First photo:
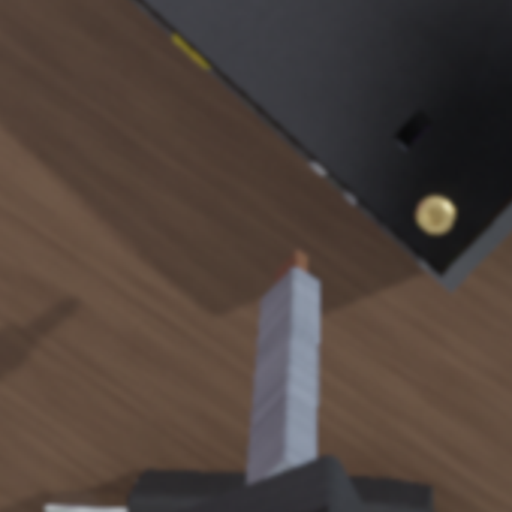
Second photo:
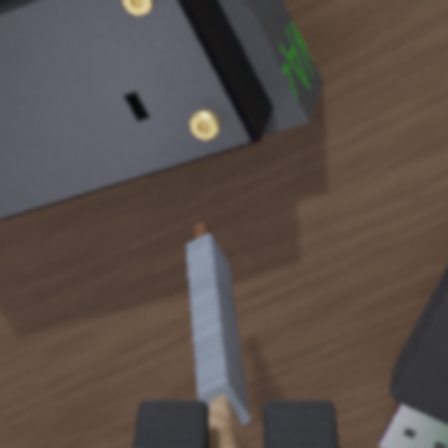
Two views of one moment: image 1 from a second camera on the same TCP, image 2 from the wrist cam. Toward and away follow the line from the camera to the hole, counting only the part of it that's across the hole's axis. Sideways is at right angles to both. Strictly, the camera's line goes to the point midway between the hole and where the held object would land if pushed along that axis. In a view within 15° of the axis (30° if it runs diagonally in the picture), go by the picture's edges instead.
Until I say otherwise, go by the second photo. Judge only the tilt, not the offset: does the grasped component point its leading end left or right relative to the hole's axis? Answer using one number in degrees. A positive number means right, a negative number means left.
-16

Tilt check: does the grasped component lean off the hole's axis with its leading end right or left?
Left

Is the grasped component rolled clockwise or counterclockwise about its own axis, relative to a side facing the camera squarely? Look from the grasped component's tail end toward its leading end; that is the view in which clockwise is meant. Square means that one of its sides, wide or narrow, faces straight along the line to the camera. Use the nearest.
Counterclockwise

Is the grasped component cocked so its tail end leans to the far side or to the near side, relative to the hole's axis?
Near side

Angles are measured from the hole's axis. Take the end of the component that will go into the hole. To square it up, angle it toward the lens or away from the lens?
Toward the lens

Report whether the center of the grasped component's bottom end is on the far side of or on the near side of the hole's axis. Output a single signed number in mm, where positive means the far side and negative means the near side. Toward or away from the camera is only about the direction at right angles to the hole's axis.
13

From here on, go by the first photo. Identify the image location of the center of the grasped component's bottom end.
[292, 263]

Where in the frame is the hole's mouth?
[412, 129]

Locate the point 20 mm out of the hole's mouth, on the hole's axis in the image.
[388, 183]

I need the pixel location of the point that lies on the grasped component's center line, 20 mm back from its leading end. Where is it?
[285, 384]

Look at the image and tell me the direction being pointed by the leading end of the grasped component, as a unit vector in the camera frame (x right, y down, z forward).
[0.02, -0.39, 0.92]

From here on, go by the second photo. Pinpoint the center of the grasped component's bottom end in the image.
[205, 233]

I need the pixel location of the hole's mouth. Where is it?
[136, 106]

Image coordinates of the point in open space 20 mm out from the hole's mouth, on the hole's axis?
[85, 190]

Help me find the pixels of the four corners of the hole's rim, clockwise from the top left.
[123, 95], [135, 91], [150, 117], [137, 122]

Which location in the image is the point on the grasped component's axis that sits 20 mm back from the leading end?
[215, 327]

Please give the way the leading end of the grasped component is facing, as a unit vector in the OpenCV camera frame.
[-0.10, -0.33, 0.94]

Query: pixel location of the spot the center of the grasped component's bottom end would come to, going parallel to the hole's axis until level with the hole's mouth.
[206, 230]

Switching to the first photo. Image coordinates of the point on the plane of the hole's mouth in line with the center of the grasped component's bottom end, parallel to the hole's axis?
[293, 261]
